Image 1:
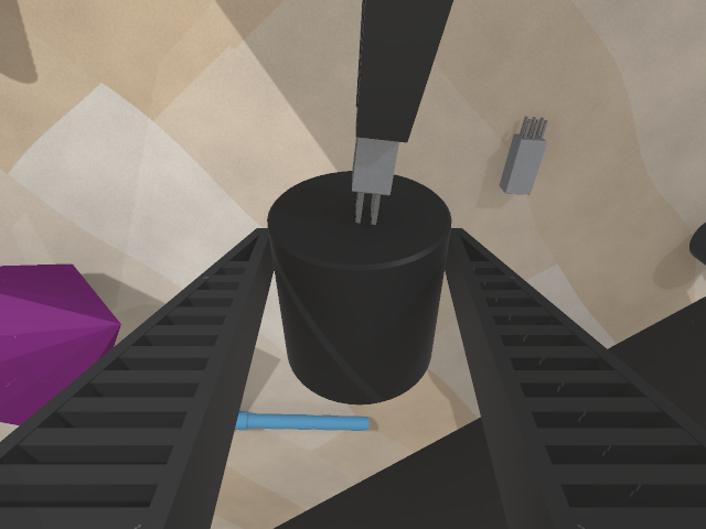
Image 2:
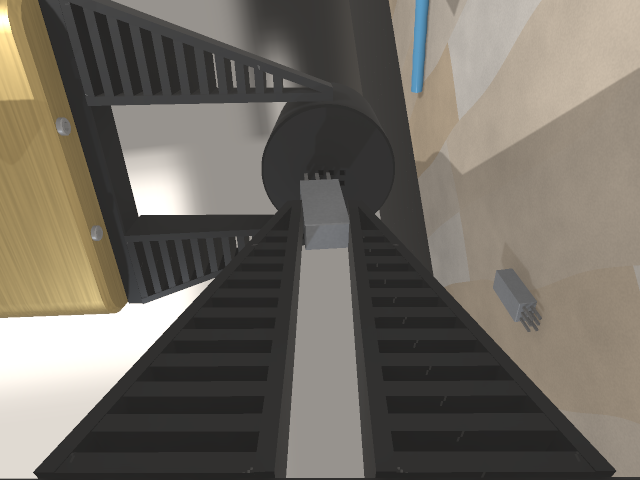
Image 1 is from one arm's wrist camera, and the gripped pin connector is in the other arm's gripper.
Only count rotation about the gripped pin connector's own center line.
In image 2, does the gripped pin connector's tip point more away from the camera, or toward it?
away
